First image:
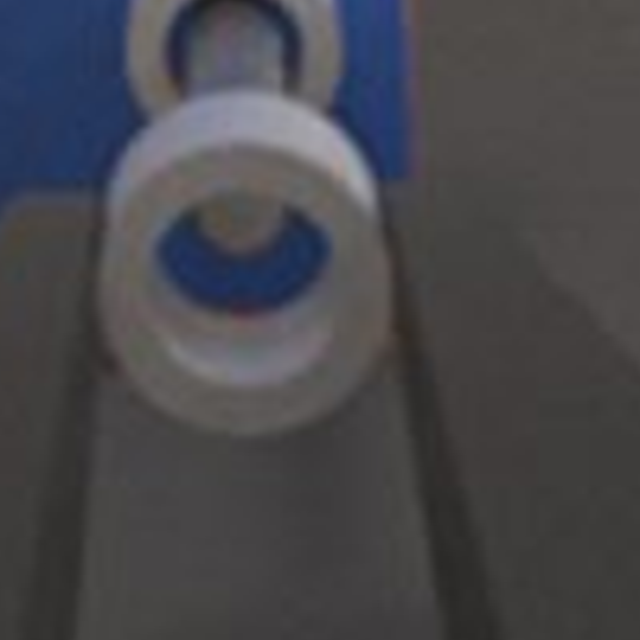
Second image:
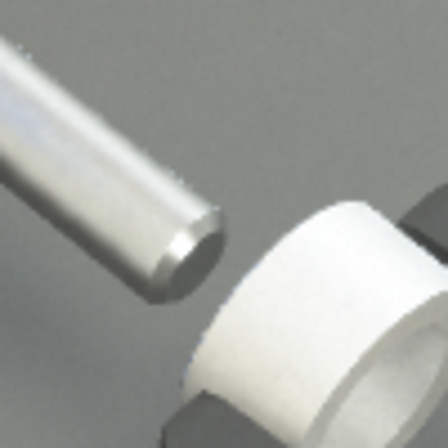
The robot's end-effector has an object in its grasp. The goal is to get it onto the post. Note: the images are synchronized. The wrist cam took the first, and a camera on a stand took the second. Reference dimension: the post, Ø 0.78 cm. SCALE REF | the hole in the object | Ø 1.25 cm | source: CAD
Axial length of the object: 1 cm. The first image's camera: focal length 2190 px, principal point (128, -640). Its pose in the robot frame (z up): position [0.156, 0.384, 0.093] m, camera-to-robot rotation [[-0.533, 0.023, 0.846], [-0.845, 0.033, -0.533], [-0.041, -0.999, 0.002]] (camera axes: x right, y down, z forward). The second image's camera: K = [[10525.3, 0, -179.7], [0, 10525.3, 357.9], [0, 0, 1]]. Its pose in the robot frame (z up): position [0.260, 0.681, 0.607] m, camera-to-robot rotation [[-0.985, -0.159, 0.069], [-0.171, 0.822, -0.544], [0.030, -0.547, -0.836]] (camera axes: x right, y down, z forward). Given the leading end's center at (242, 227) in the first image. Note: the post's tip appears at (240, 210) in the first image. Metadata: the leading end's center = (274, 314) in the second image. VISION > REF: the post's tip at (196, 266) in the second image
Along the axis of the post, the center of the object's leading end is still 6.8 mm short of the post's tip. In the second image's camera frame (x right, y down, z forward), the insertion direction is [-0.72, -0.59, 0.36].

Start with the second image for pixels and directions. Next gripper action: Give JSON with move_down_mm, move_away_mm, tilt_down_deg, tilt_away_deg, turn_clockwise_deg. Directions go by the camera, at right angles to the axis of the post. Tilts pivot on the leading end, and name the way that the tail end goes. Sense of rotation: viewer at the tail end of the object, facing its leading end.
{"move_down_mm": 0.8, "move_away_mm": 1.2, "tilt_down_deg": 0, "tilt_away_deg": 0, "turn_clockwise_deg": 0}
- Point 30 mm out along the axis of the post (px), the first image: (248, 413)
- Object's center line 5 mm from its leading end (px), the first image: (243, 258)
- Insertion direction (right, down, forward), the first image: [0.04, 0.00, 1.00]
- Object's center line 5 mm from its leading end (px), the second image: (330, 360)
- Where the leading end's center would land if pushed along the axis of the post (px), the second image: (198, 253)
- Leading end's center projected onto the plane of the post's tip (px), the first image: (240, 190)
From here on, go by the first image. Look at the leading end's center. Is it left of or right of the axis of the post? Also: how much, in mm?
Right, 0.1 mm
